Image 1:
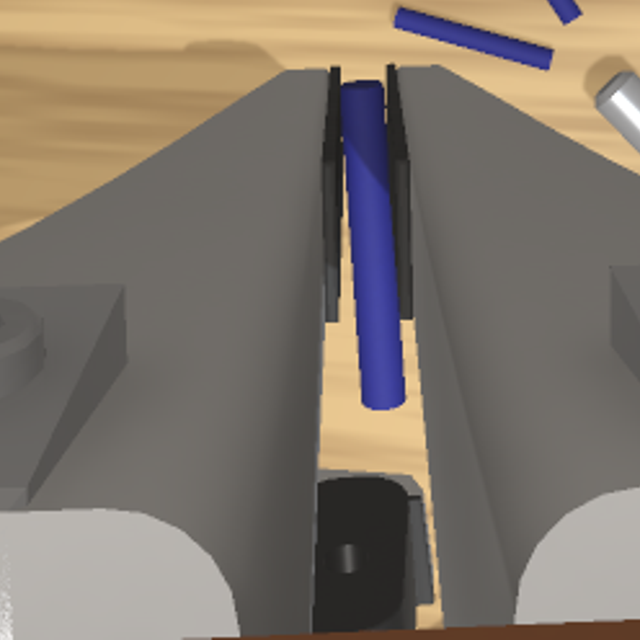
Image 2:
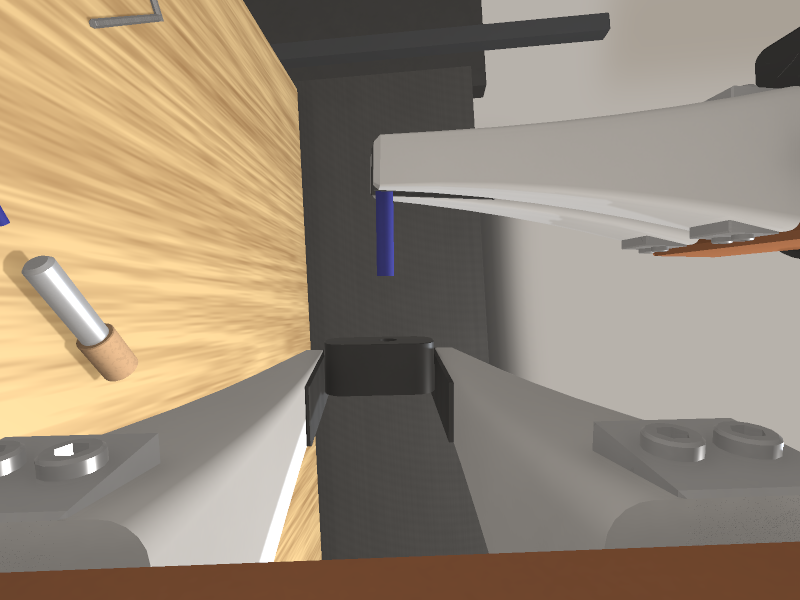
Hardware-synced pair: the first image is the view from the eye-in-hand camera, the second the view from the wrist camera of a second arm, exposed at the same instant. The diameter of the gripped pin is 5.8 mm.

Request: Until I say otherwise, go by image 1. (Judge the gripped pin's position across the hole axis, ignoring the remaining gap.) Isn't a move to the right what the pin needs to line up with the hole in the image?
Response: No
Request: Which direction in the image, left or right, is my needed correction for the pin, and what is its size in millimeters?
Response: Left, 6.4 mm
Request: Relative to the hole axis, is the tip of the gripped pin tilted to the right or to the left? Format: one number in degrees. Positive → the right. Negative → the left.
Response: 0
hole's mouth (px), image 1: x=346, y=558
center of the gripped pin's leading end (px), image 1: x=383, y=399
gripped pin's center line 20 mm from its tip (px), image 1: x=372, y=248
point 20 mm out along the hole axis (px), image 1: x=335, y=409
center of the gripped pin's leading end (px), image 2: x=385, y=275
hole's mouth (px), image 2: x=387, y=339
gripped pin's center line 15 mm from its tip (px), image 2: x=384, y=231
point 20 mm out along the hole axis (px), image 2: x=386, y=278
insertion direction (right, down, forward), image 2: [0.01, 1.00, 0.06]
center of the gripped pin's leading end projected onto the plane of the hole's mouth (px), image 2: x=386, y=337
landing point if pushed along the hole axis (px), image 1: x=394, y=555
